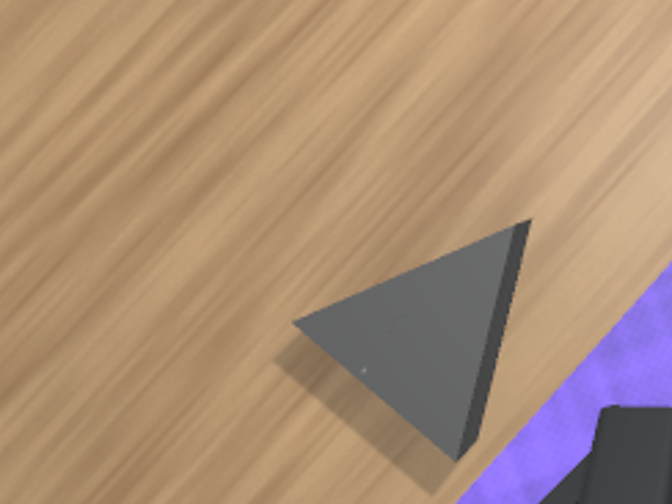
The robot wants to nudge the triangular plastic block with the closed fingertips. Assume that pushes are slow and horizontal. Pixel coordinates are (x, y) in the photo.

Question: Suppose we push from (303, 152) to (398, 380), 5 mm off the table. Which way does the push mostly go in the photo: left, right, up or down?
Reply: down

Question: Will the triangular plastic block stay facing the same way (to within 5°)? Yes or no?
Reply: No
